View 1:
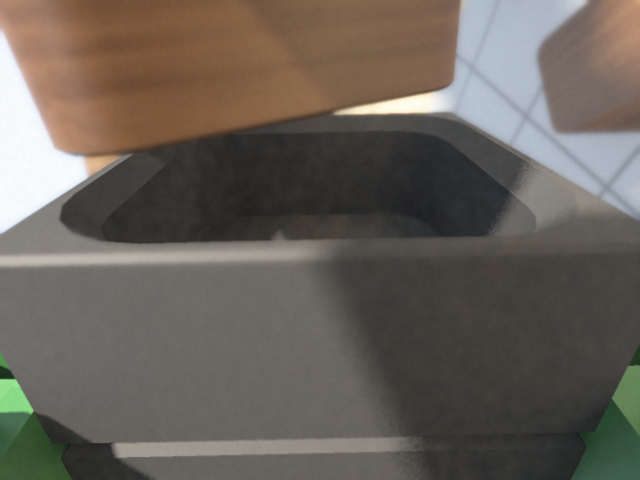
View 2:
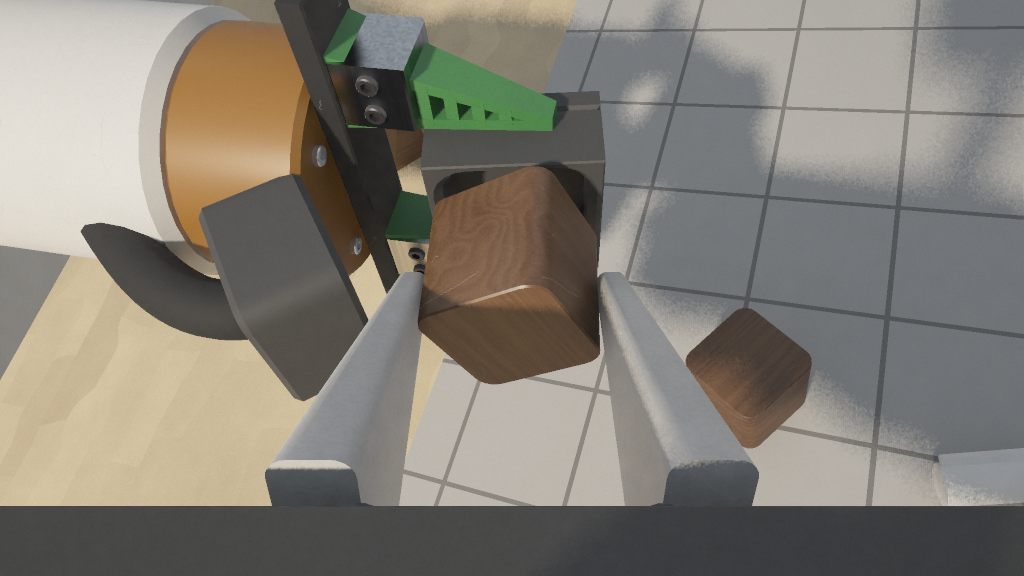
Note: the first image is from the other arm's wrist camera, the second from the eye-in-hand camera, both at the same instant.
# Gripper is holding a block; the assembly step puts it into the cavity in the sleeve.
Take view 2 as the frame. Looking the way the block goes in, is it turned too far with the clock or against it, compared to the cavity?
Against it

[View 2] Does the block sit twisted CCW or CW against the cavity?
It sits twisted 26° CCW.

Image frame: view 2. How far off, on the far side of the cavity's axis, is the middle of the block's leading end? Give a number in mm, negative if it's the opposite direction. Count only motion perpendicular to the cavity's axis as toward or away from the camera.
-6.9

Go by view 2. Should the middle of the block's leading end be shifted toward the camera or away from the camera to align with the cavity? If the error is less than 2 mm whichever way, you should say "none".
Away

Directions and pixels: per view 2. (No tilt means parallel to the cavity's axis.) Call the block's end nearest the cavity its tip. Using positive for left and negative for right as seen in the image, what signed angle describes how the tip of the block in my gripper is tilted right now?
-2°

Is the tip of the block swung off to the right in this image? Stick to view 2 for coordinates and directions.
Yes.

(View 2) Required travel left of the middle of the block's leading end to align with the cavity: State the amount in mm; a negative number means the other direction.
-0.2

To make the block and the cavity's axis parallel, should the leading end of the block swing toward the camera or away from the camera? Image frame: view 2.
Toward

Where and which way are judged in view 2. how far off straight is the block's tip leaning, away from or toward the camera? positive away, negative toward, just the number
+4°

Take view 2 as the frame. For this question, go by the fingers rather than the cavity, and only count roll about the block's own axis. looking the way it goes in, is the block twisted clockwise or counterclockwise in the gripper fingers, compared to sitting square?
counterclockwise

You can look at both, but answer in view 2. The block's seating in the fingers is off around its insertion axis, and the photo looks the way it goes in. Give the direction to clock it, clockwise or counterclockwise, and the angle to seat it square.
clockwise, 30°
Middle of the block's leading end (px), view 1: [242, 91]
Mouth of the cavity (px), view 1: [317, 150]
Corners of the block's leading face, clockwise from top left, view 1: [76, 97], [313, 62], [481, 84], [45, 174]
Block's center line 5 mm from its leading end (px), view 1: [232, 32]
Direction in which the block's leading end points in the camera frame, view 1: [0.08, 0.86, 0.50]
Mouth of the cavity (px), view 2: [517, 223]
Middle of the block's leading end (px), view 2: [516, 224]
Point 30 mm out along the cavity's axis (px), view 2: [517, 332]
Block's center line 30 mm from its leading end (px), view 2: [510, 335]
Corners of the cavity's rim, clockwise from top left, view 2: [437, 178], [589, 173], [585, 261], [457, 265]
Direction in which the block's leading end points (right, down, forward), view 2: [0.05, -0.80, 0.60]
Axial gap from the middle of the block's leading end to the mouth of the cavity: 5.7 mm
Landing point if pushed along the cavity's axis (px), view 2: [516, 204]
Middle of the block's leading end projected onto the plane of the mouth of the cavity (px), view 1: [249, 151]

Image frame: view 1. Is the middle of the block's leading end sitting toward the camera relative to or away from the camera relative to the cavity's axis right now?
Away

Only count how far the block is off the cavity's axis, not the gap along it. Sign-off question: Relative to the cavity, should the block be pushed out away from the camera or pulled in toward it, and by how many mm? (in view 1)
In toward the camera, 0.8 mm
